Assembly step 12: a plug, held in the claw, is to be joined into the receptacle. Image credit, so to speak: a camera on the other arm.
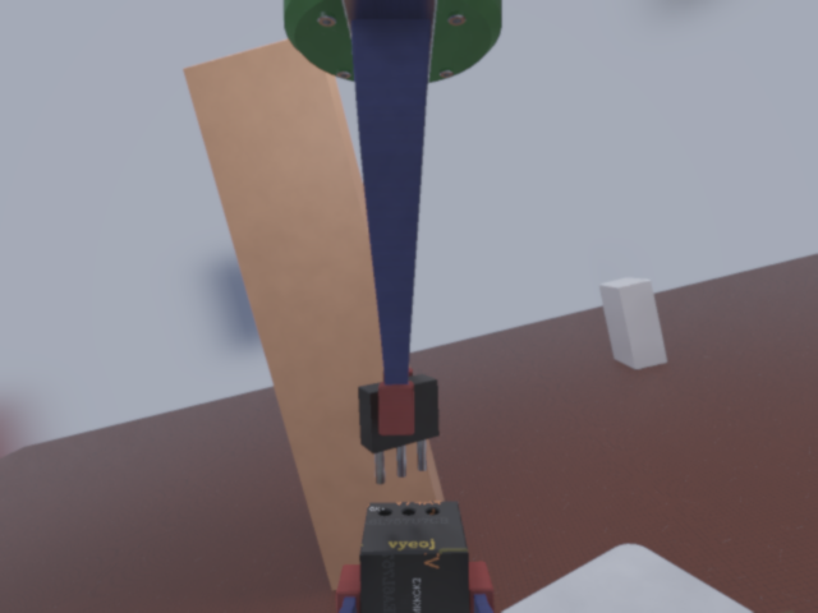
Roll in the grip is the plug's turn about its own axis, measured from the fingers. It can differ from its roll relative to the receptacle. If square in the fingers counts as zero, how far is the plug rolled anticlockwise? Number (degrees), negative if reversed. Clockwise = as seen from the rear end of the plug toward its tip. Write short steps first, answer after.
Across its tip, its midline runs from (376,483) to (425,468)
Square in the fingers, that would run from (373,476) to (430,474)
So it's rolled about 30° anticlockwise
=> 30

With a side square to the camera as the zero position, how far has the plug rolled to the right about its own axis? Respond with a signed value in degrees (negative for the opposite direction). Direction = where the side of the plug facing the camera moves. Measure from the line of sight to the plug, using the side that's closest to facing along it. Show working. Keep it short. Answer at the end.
Across its tip, its midline runs from (376,483) to (425,468)
Square to the camera, that would run from (373,477) to (430,474)
So it's rolled about 29° to the right
=> 29

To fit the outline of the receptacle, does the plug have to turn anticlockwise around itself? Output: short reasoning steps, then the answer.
Across its tip, its midline runs from (376,483) to (425,468)
Matched to the receptacle, that would run from (373,476) to (430,474)
So it's rolled about 30° anticlockwise
=> no
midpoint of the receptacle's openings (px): (408,511)
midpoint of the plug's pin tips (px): (401,475)
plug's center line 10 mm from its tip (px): (400,447)
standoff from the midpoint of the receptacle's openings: 12.6 mm
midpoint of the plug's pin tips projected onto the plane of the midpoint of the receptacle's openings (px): (402,511)
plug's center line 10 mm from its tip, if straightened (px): (401,446)
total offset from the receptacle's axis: 2.0 mm
